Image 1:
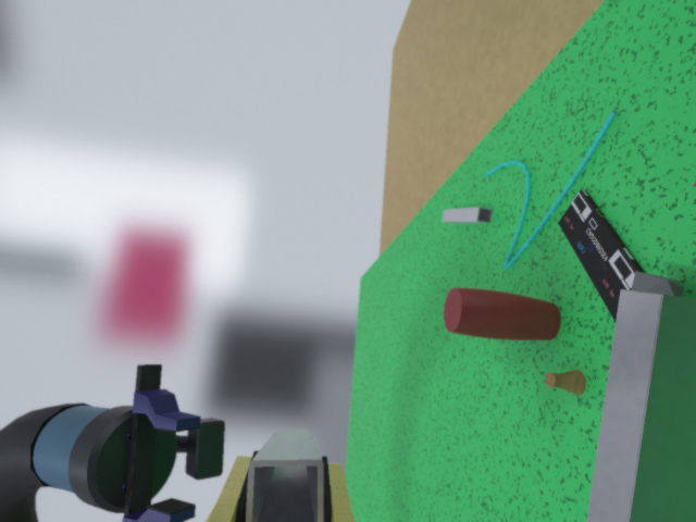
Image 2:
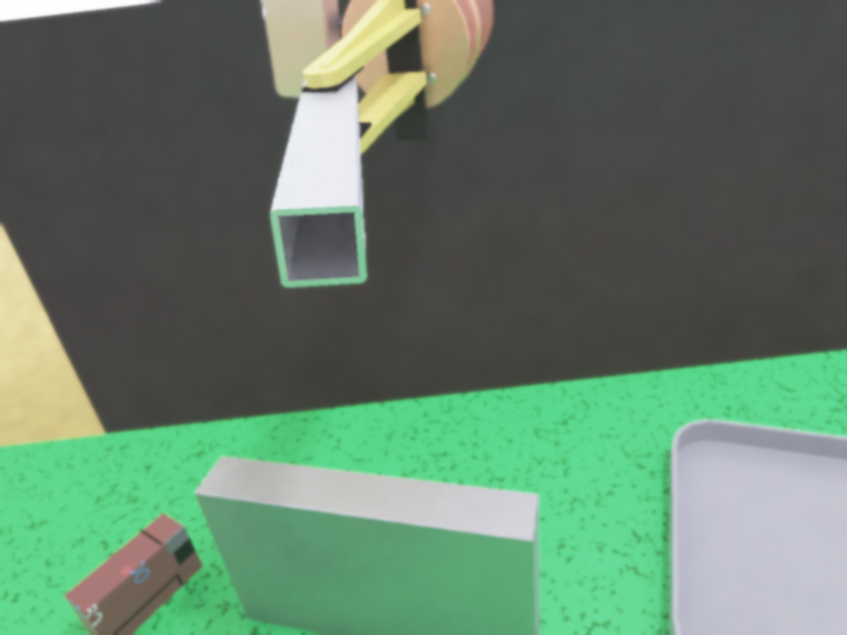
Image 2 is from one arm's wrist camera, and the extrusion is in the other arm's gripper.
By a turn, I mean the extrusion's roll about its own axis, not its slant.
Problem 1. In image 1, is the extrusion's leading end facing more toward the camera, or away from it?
Away
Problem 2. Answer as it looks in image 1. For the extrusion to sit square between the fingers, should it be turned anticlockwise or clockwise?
Clockwise
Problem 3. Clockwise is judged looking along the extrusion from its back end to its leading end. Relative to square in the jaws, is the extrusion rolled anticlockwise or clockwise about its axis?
Anticlockwise
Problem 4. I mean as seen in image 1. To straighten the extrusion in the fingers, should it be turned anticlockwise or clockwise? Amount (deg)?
Clockwise, 5°
